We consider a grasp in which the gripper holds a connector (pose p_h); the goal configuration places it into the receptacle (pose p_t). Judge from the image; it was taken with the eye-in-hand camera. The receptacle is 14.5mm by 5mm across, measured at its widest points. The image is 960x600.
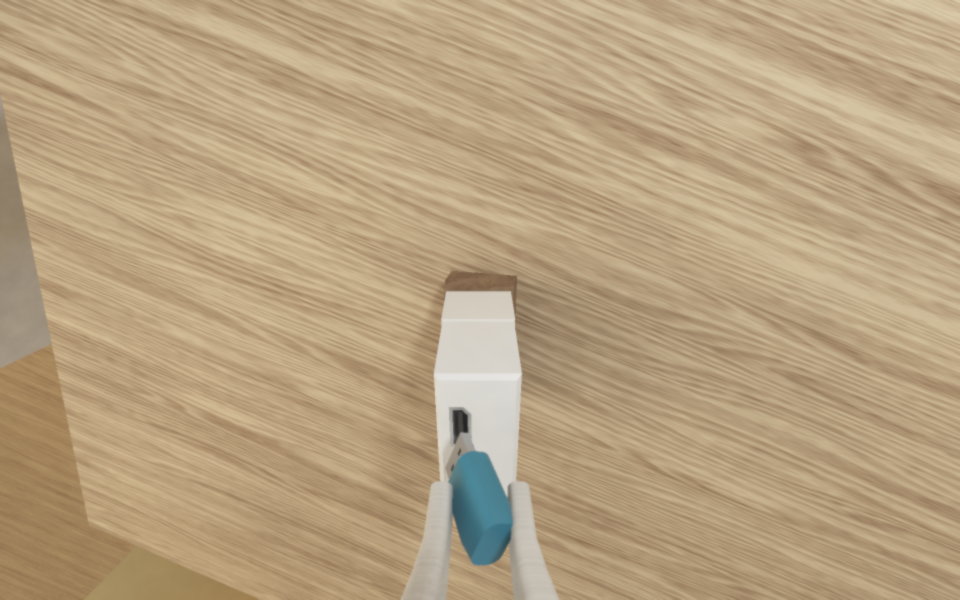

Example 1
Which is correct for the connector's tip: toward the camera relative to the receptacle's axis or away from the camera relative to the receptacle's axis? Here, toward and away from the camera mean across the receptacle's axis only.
away
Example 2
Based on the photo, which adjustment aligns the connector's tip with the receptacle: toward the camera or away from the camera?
toward
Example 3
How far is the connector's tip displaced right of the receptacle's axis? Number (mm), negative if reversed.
-0.1
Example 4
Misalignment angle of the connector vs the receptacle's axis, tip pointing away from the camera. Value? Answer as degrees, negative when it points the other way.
+2
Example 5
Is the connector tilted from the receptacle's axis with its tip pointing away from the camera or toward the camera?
away
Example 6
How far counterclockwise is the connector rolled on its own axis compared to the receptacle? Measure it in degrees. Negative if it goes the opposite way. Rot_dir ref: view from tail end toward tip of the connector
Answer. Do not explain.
-22
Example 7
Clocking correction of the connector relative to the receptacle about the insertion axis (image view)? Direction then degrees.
CCW 22 deg
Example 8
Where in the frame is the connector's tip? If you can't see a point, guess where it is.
(459, 450)
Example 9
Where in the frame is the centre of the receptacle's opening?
(460, 427)
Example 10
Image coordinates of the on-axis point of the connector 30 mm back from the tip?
(490, 537)
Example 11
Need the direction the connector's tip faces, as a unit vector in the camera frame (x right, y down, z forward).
[-0.30, -0.41, 0.86]
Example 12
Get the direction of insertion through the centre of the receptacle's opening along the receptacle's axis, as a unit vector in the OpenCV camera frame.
[0.00, -0.44, 0.90]
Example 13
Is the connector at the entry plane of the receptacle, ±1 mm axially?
no
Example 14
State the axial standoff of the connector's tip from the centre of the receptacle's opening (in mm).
8.0 mm
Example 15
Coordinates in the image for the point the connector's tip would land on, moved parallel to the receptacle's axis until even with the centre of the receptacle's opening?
(460, 431)
